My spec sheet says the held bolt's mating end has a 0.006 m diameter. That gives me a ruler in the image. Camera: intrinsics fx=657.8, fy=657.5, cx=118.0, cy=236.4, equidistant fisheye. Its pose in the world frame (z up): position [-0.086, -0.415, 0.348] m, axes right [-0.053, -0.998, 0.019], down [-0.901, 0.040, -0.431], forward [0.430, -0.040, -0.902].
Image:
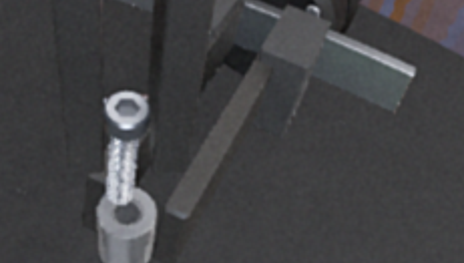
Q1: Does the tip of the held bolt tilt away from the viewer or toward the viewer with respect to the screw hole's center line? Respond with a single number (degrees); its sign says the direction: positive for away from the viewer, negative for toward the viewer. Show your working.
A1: If it were straight, the held bolt would be seen about 30° from end-on
It's seen about 31° from end-on
Its back end leans 31 - 30 = 1° away from the viewer, so its tip points toward the viewer
So: -1

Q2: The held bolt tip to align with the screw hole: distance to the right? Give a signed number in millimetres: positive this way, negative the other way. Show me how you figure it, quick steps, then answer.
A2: Tip at (119, 195), screw hole at (126, 211)
Gap along the axis ≈ 2.0 mm
Pushed straight in, it lands at (119, 199)
Its miss has a component of 8.0 px to the left
Scale that way ≈ 4.15 px/mm
Offset = 8.0 / 4.15 = 1.9 mm
So: 1.9

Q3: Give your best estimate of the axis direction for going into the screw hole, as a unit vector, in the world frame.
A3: [-0.01, -0.01, -1.00]

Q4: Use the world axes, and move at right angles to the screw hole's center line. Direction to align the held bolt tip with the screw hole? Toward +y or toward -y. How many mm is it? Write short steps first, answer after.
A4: Move to the right ≈ 1.9 mm, along [-0.08, -1.00, 0.01]
Move away from the viewer ≈ -3.2 mm, along [1.00, -0.08, -0.01]
y: 1.9 × -1.0 + -3.2 × -0.08 = -1.6 mm
So: 1.6 mm -y

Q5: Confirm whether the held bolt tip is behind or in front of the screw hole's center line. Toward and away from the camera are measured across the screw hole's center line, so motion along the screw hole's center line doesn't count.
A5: Behind

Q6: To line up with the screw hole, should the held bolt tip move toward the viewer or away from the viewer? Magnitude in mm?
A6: 3.2 mm toward

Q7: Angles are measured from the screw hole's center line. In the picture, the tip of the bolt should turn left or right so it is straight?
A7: right

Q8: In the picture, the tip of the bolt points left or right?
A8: left

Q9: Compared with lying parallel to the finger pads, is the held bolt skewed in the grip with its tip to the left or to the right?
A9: Left

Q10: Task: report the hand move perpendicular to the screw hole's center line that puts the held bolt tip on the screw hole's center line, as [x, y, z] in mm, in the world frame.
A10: [-3.4, -1.7, 0.1]

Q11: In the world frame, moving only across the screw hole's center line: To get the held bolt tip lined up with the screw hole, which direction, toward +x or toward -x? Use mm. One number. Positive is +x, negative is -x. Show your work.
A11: Move to the right ≈ 1.9 mm, along [-0.08, -1.00, 0.01]
Move away from the viewer ≈ -3.2 mm, along [1.00, -0.08, -0.01]
x: 1.9 × -0.08 + -3.2 × 1.0 = -3.4 mm
So: -3.4

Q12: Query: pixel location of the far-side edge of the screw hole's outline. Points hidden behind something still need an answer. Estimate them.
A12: (127, 199)

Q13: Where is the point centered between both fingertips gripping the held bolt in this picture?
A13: (126, 130)

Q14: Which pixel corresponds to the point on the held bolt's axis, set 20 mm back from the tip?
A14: (123, 147)

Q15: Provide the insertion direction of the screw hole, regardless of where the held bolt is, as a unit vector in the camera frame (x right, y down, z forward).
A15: [-0.01, 0.44, 0.90]

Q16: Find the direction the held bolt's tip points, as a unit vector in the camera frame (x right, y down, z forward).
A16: [-0.04, 0.45, 0.89]

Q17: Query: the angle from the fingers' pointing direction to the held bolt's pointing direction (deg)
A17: 2

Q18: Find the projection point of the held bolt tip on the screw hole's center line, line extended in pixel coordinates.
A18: (127, 207)
